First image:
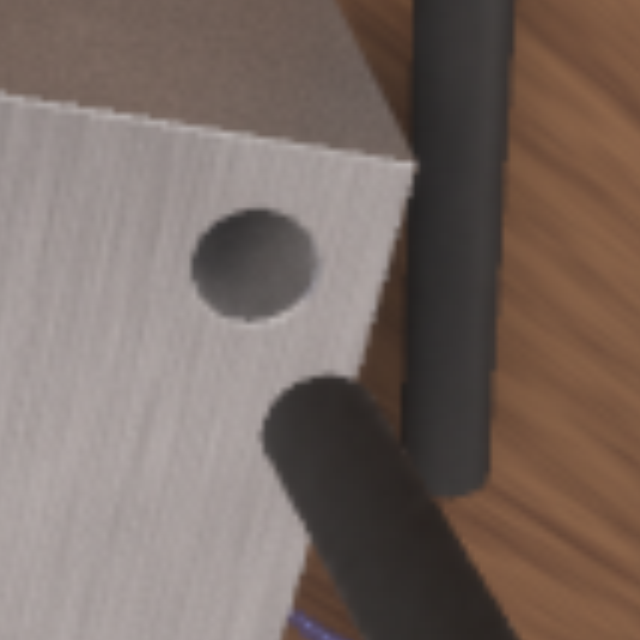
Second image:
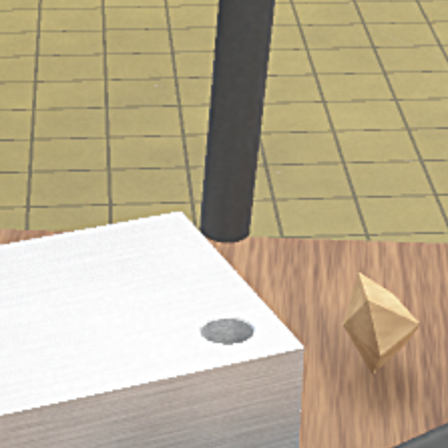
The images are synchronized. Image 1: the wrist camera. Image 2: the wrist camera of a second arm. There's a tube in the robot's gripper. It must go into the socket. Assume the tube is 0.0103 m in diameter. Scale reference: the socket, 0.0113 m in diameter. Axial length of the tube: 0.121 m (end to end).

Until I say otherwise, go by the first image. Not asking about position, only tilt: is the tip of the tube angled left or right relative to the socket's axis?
left
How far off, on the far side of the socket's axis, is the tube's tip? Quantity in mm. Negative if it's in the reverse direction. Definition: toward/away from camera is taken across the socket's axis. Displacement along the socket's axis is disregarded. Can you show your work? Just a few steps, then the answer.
The first image: tip at (321, 428), socket at (255, 269)
The second image: tip at (224, 230), socket at (226, 329)
Let g be the gap along the axis, d the offset away from the first image's camera, and s the offset to the right in the first image
s ≈ 0.4 mm
In the first image it looks 14.0 mm out along the axis: 0.52 g + 0.86 d = 14.0
In the second image it looks 19.7 mm out along the axis: 0.87 g - 0.41 d - 0.29 s = 19.7
Solving: g = 23.7 mm, d = 2.0 mm
Answer: 2.0
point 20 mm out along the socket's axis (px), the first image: (300, 387)
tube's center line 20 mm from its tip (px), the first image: (394, 558)
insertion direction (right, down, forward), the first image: [-0.31, -0.65, 0.69]
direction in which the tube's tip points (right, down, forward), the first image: [-0.39, -0.61, 0.69]
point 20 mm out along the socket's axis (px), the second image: (228, 243)
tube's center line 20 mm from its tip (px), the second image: (233, 136)
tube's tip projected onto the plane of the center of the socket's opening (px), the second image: (223, 334)
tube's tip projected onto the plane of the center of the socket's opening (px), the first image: (266, 285)
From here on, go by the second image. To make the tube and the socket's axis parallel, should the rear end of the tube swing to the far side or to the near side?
far side
